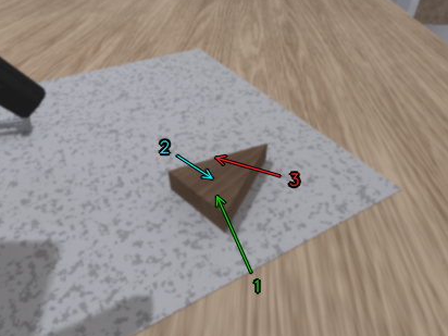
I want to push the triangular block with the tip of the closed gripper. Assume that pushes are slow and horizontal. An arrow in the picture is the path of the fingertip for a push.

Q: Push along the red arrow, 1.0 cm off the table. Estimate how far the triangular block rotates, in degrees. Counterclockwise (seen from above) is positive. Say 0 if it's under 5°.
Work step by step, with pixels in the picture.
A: The push goes from (279, 175) to (216, 157).
In the picture, it goes mostly left.
The center of mass is at (221, 182).
The push's line passes above the center of mass.
Pushing left, above the center of mass, turns it counterclockwise.
Answer: 61
